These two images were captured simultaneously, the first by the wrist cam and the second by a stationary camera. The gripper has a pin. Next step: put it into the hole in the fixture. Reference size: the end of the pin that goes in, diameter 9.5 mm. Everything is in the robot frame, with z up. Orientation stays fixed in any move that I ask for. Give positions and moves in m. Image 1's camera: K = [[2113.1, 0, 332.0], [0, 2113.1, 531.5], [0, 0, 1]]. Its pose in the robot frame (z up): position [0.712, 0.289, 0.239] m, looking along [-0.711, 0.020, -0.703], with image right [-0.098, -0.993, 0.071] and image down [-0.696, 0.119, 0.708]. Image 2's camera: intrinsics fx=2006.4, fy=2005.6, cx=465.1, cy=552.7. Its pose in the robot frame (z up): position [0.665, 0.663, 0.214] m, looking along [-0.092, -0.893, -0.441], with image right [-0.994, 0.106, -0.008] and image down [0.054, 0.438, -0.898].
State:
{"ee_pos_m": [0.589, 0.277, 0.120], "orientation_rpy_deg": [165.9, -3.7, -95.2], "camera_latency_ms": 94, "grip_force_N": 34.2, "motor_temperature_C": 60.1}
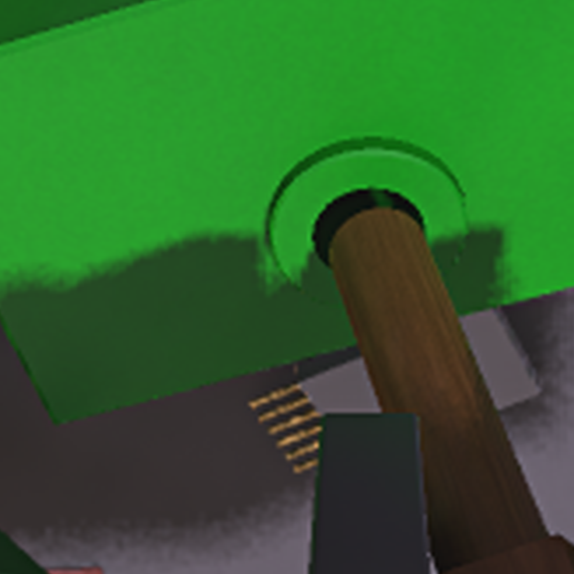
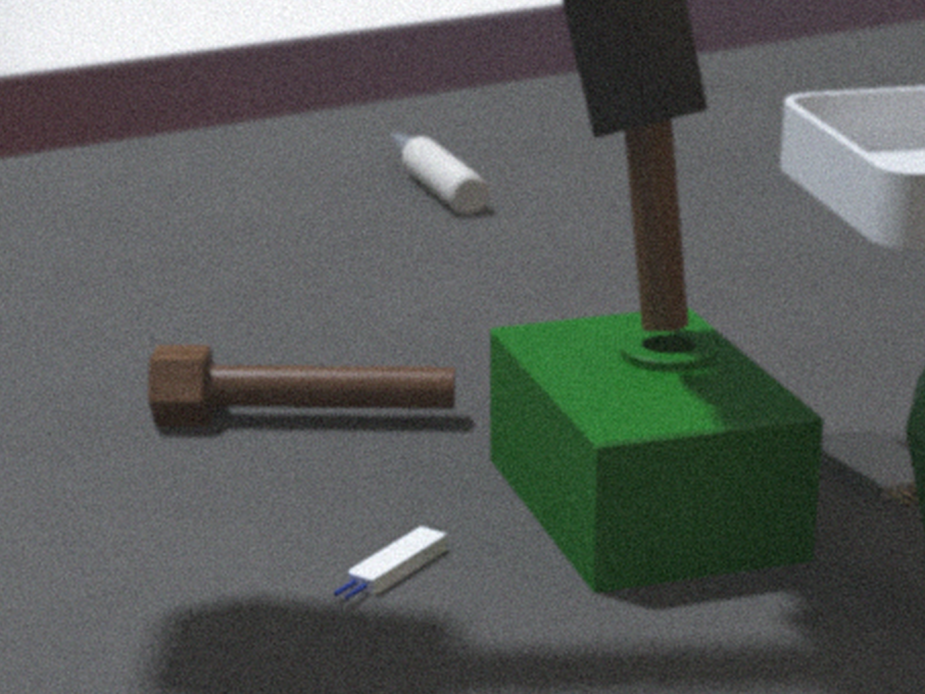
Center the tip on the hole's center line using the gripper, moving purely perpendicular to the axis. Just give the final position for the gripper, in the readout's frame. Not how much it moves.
[0.588, 0.278, 0.120]

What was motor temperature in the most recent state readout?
60.1 C

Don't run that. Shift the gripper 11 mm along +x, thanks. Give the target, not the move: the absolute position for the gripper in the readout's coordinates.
[0.600, 0.277, 0.120]
